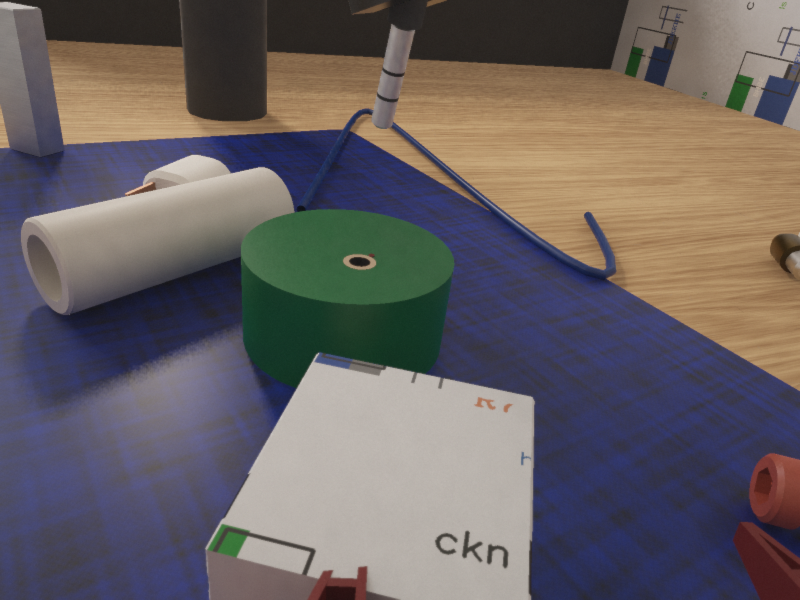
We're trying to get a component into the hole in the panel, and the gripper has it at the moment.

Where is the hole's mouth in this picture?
(359, 261)
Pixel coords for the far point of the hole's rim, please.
(360, 257)
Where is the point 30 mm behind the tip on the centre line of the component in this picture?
(404, 22)
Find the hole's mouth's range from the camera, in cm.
20.2 cm
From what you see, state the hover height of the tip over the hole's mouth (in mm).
44.2 mm
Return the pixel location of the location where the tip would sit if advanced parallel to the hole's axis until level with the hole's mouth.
(368, 258)
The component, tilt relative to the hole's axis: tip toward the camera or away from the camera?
away
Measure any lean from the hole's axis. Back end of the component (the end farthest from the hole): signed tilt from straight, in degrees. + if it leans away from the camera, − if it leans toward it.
-12°
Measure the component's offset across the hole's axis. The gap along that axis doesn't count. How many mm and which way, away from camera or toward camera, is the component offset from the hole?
3.0 mm away from the camera.
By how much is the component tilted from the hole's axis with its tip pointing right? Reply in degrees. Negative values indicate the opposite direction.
-7
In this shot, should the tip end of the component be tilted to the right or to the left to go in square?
It should be tilted to the right.
